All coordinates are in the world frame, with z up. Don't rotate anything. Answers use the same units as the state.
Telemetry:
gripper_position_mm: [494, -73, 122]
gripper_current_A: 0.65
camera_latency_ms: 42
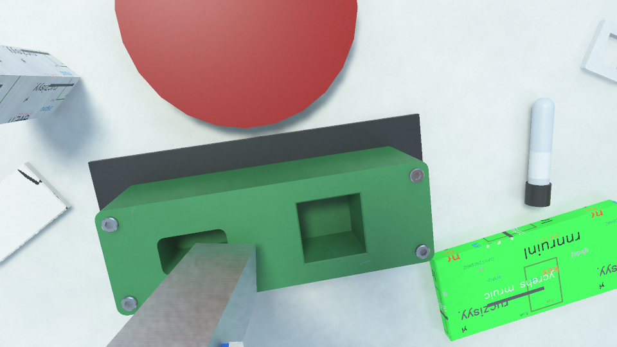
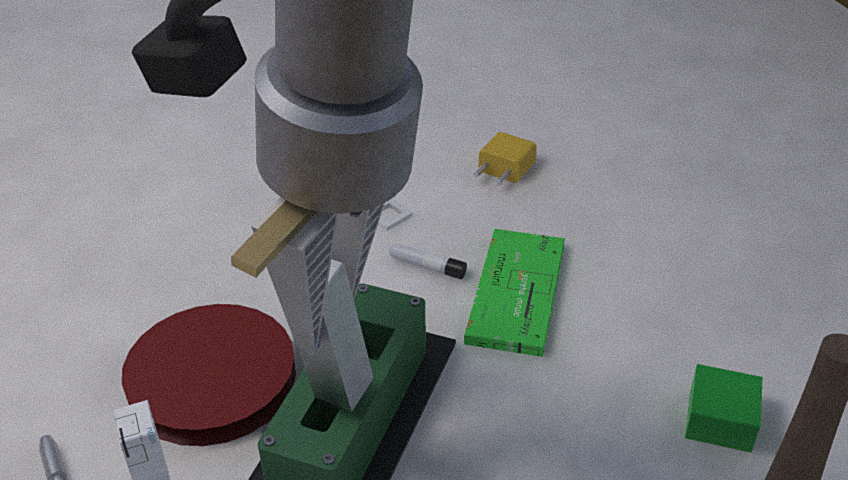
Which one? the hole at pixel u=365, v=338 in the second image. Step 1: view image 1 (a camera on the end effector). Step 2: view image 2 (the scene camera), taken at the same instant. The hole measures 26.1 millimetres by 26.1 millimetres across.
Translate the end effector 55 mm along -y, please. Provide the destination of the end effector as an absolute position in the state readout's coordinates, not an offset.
[494, -128, 122]

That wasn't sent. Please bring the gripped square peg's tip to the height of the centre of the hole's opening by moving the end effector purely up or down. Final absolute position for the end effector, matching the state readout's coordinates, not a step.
[494, -73, 115]

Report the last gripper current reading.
0.65 A
